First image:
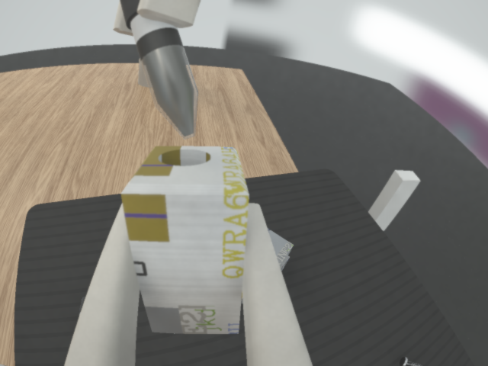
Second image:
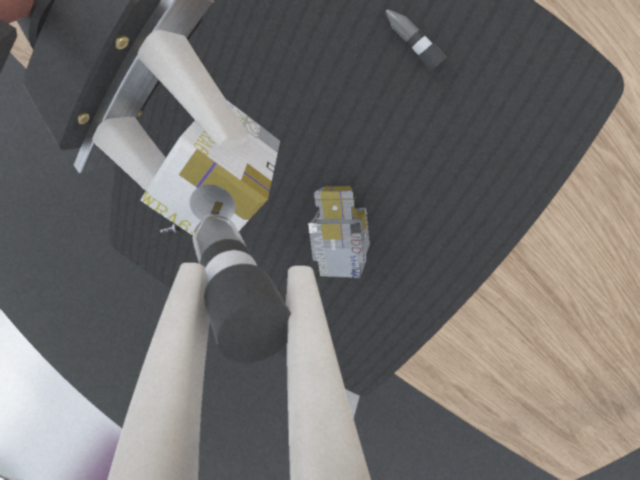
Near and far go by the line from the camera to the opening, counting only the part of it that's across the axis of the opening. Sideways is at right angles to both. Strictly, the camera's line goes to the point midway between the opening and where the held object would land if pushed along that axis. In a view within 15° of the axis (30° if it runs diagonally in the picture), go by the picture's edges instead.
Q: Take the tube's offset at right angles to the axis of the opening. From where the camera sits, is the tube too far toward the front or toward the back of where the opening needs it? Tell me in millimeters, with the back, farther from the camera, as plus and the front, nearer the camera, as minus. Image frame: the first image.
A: +0.9 mm

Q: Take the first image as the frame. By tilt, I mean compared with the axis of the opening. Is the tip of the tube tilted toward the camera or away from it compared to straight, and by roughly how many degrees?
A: Toward the camera, 16°

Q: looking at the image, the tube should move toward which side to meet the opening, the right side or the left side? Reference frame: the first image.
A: the left side

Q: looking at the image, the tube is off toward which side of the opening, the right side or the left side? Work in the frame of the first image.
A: the right side

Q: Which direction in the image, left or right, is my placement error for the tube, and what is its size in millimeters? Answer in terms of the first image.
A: Right, 1.4 mm

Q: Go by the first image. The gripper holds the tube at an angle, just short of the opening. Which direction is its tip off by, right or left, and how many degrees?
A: Right, 19 degrees

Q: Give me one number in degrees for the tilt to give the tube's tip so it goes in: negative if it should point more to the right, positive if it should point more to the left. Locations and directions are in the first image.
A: +19°

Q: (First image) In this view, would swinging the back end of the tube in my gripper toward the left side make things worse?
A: Yes
